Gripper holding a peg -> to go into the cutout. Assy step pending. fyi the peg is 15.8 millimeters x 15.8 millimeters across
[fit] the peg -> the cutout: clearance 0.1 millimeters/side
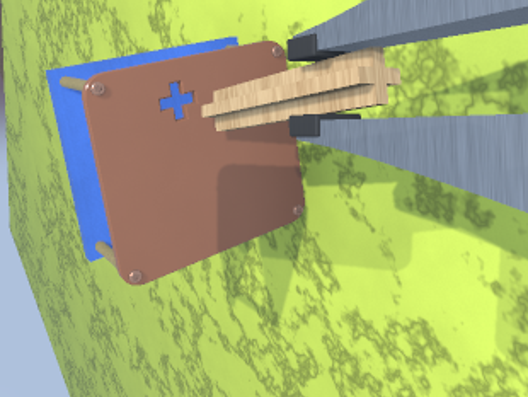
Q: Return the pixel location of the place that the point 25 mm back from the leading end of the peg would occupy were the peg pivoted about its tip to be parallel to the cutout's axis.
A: (253, 118)

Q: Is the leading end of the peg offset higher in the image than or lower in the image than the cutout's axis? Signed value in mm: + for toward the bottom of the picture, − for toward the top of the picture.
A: 0.6

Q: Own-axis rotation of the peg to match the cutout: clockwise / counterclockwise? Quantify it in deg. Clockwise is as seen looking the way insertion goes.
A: Counterclockwise, 12 deg

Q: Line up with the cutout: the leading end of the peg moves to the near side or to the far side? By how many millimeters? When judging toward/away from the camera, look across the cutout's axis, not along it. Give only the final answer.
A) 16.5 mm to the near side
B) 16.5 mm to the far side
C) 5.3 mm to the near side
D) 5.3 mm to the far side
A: C

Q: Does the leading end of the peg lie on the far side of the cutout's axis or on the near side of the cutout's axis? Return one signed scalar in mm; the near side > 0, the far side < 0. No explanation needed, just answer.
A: -5.3

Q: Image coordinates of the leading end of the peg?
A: (219, 111)

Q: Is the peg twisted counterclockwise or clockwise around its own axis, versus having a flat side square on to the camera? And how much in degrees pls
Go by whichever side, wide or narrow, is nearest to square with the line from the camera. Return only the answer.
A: Clockwise, 10 deg

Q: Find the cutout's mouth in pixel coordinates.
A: (178, 101)

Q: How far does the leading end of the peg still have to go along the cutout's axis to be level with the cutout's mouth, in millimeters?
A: 26.8 mm

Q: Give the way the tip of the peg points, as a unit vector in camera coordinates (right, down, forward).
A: [-0.60, 0.12, 0.79]

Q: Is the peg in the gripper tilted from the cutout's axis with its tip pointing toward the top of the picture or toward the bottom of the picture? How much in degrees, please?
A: Down, 12 deg

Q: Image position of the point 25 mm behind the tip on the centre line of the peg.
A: (253, 103)

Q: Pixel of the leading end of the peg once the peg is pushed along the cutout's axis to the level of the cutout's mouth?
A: (189, 105)
